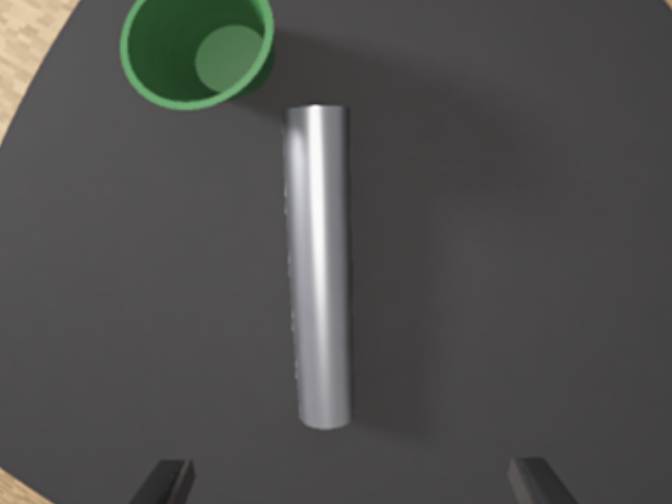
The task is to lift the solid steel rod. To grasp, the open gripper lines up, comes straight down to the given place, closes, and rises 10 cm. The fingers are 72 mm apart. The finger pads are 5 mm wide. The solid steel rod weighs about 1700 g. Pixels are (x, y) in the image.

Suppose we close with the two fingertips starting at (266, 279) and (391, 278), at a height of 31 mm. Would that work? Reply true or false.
false
